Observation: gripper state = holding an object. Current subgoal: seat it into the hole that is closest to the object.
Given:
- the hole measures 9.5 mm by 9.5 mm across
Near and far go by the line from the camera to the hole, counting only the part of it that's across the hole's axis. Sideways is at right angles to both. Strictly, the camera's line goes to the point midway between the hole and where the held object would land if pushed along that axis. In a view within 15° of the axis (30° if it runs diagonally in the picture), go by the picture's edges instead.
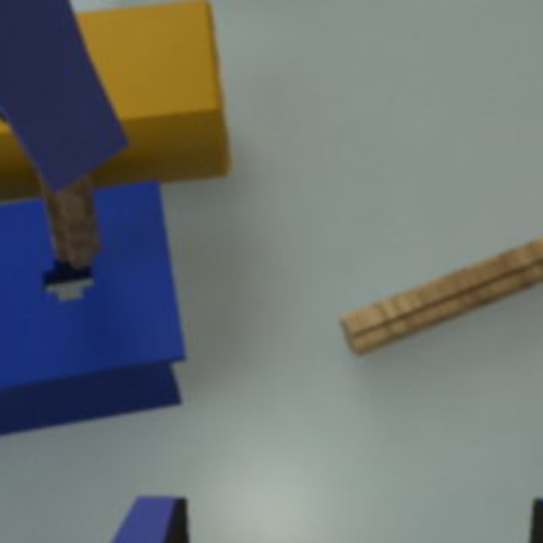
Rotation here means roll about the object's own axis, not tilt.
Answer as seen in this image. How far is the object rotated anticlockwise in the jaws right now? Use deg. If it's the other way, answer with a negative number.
-12
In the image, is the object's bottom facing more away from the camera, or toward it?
away
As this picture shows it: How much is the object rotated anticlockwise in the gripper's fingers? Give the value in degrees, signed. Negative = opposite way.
-12
